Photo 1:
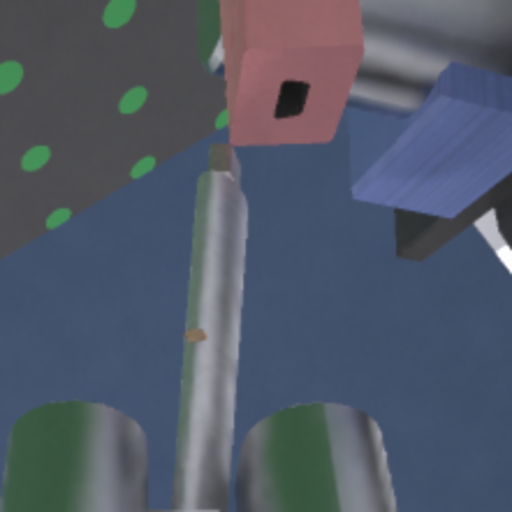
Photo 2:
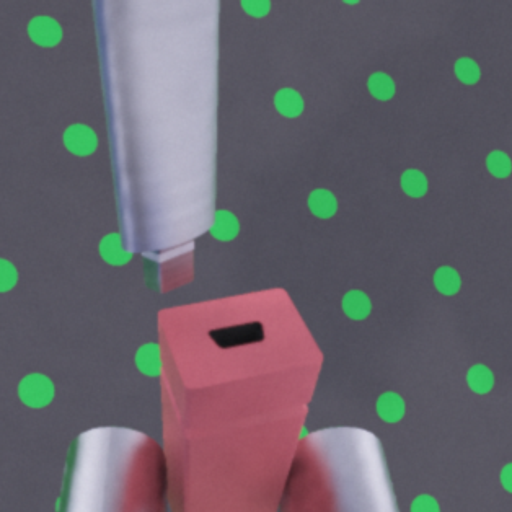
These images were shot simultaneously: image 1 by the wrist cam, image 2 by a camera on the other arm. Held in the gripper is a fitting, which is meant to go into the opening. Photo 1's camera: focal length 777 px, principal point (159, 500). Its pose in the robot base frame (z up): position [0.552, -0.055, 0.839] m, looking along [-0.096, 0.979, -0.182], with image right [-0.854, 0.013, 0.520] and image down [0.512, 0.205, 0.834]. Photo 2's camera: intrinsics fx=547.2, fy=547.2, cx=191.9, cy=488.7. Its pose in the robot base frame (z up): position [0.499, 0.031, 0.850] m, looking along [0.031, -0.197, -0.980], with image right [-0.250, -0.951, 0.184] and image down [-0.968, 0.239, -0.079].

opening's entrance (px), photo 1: (291, 99)
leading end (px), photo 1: (226, 157)
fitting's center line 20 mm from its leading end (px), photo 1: (212, 337)
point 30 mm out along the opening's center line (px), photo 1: (318, 392)
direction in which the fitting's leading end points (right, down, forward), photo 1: [0.08, -0.98, 0.19]
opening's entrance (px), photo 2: (238, 335)
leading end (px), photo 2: (171, 282)
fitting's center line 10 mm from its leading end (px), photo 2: (166, 172)
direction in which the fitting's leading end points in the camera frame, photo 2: [0.01, 0.63, 0.78]
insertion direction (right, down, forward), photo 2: [-0.02, 0.53, 0.85]
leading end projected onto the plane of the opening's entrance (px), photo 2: (172, 303)
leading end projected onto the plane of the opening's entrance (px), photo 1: (224, 135)
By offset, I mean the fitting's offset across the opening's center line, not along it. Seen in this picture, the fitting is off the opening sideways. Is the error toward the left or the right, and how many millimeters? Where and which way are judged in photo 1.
Toward the left, 7.0 mm
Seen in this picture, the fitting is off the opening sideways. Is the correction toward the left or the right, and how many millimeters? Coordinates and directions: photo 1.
Toward the right, 7.0 mm
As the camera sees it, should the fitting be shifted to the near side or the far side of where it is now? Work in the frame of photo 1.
the near side
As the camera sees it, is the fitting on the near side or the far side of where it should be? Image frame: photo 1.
the far side
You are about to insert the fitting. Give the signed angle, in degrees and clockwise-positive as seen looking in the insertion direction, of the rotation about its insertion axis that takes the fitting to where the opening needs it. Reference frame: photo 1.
+21.1°
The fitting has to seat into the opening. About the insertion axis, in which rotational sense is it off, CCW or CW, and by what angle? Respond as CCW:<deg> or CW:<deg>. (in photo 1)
CCW:21.1
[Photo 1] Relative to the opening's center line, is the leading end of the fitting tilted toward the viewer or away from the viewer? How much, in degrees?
1.7 degrees away
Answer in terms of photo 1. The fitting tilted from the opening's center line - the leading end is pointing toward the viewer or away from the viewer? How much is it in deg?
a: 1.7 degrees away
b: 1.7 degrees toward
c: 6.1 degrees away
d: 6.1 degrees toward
a
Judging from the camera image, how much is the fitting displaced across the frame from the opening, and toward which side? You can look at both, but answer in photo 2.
6.7 mm toward the left
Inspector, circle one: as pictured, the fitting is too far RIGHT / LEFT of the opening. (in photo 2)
Left
